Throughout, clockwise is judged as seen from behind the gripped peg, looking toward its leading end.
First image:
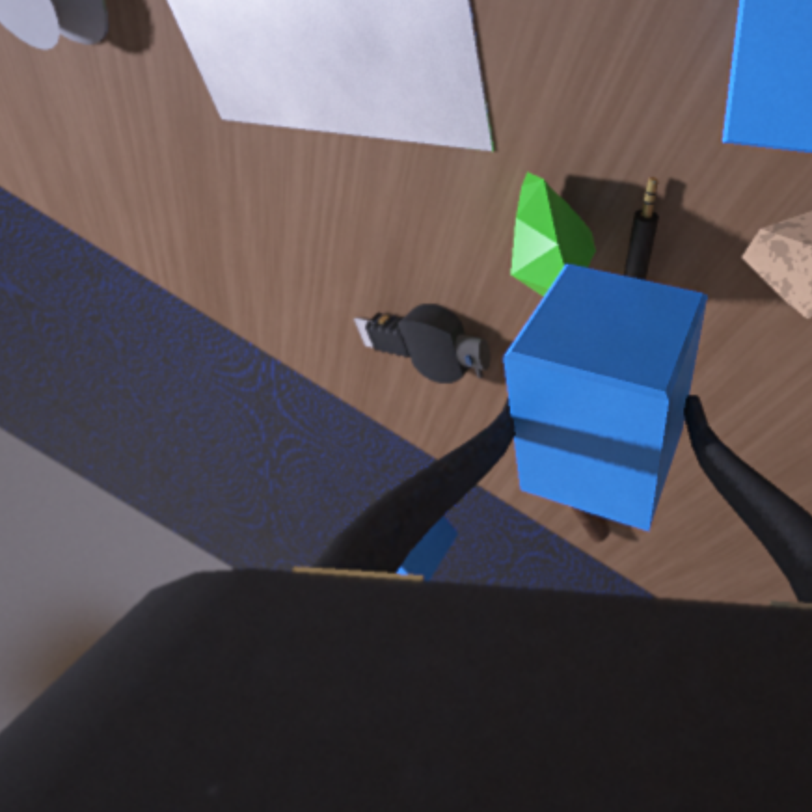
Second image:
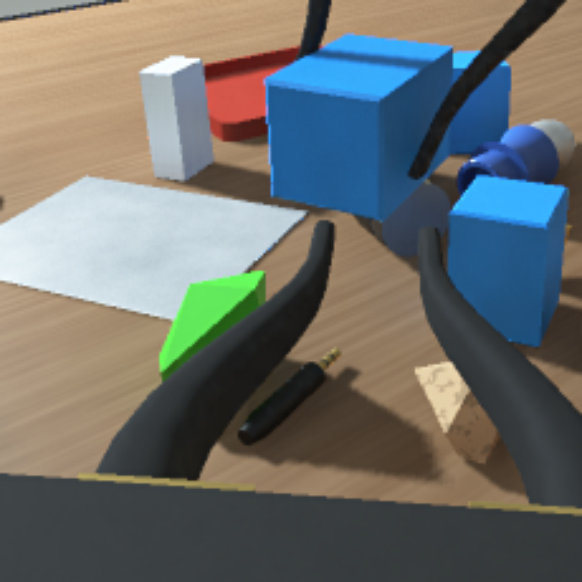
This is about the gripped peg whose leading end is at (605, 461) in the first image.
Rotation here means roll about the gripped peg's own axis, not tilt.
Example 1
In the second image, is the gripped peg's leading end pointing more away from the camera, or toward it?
toward

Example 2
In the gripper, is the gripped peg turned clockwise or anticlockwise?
clockwise

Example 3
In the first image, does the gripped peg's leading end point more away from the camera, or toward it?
away
